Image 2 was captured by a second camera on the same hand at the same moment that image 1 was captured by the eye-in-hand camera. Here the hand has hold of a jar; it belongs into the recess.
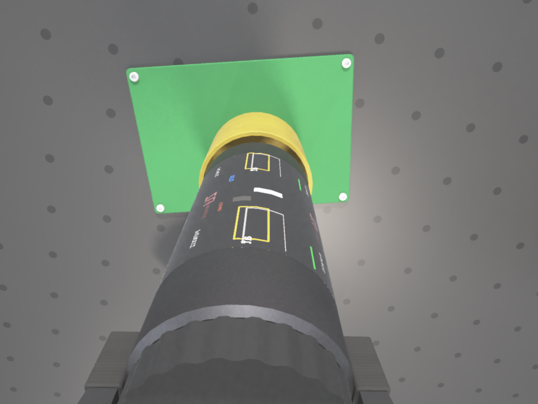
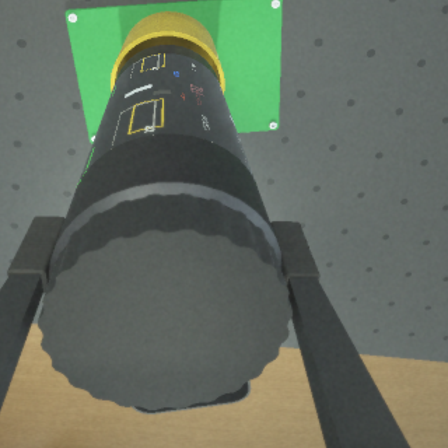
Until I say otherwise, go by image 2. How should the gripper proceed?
It's lined up and straight, so push it straight in.
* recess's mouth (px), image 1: (255, 187)
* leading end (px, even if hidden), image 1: (255, 192)
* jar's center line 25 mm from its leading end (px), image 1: (254, 211)
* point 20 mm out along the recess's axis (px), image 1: (255, 200)
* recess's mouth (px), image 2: (168, 87)
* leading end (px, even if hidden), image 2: (167, 94)
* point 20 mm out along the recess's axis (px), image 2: (167, 101)
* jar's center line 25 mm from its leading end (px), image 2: (167, 112)
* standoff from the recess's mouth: 9.4 mm
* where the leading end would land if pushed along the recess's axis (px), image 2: (168, 88)
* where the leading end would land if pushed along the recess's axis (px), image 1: (255, 186)
